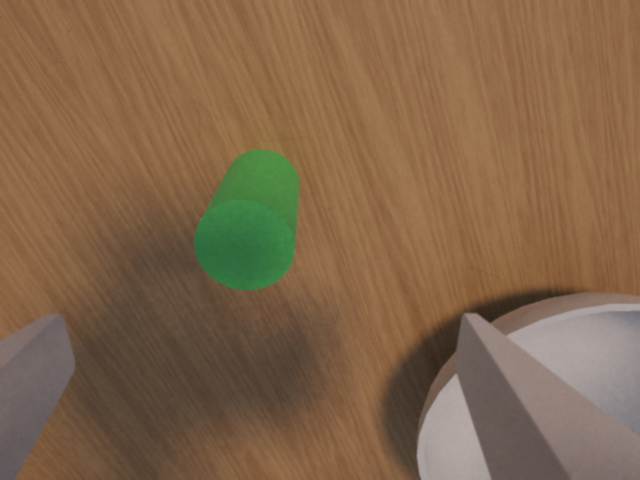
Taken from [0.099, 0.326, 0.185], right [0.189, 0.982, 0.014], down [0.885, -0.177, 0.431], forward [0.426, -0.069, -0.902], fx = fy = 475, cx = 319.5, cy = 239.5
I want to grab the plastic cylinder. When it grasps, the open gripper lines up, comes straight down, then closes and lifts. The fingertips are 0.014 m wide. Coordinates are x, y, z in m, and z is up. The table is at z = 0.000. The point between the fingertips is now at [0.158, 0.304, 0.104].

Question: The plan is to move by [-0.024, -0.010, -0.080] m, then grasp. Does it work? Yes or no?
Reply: No
